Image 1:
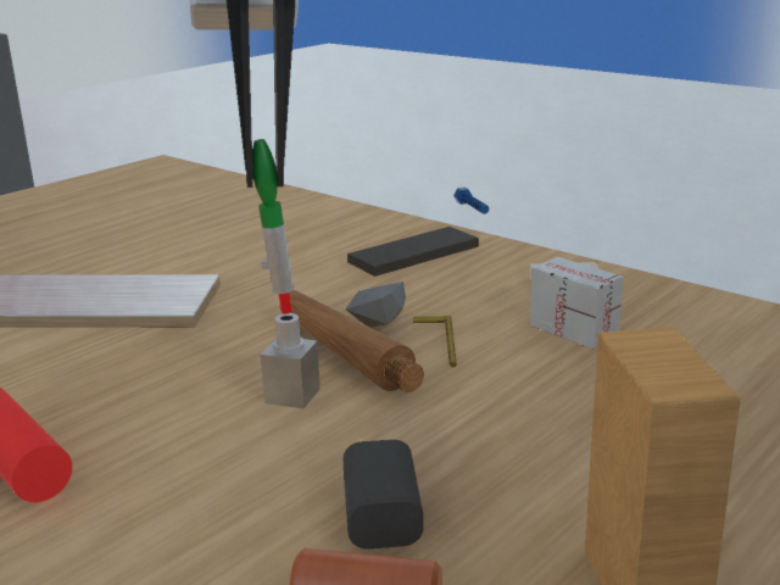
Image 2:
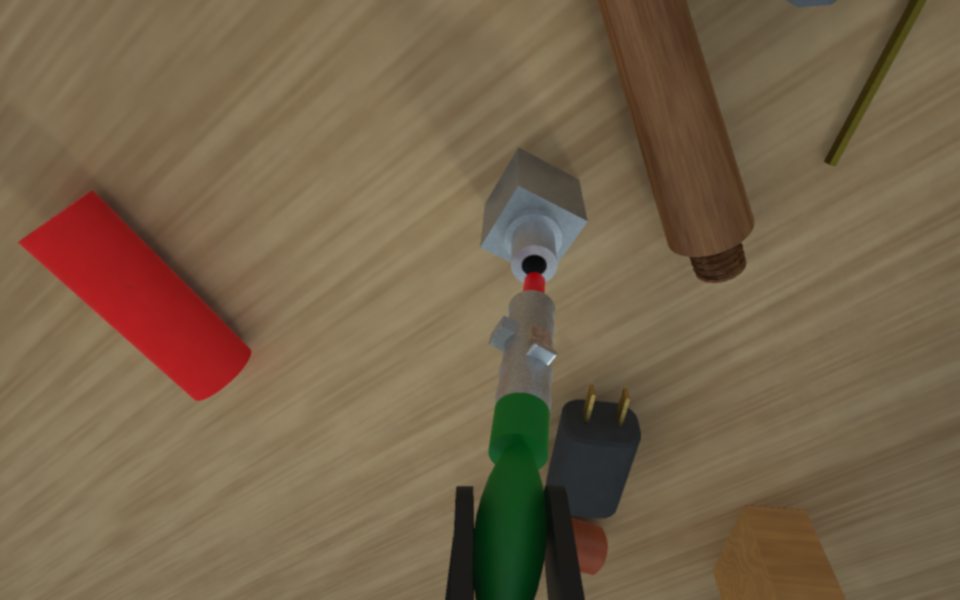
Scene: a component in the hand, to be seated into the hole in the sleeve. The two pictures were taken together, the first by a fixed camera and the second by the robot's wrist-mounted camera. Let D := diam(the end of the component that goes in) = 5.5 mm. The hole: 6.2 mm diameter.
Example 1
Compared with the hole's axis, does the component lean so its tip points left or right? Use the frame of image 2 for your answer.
right
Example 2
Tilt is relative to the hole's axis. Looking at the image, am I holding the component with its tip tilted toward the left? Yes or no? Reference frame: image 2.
No
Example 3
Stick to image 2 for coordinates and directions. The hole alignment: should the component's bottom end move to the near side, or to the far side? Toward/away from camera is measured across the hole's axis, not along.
near side
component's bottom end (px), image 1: [286, 312]
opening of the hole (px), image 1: [286, 318]
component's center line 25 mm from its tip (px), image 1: [279, 265]
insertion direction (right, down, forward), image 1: [0.03, 0.92, 0.38]
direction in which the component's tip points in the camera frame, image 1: [0.10, 0.91, 0.40]
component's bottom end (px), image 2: [534, 280]
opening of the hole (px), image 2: [534, 265]
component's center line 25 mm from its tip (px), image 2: [528, 342]
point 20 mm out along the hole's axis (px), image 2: [535, 311]
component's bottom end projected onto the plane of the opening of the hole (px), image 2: [534, 272]
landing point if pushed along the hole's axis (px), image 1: [287, 319]
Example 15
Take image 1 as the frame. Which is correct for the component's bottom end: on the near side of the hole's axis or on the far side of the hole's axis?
near side
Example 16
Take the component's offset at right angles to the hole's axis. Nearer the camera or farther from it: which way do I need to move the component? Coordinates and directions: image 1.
Farther from it.
